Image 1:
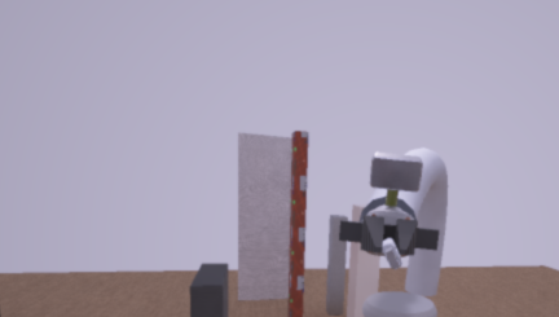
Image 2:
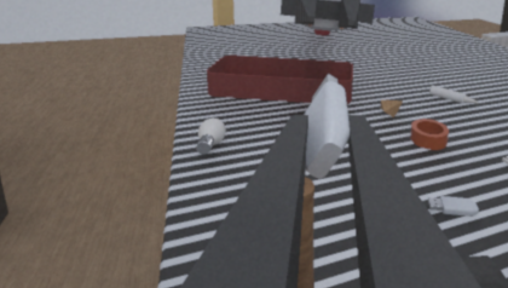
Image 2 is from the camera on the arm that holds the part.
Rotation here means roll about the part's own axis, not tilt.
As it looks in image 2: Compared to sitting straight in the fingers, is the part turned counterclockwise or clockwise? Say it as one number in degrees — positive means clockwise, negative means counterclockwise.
32
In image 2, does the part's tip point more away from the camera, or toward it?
away
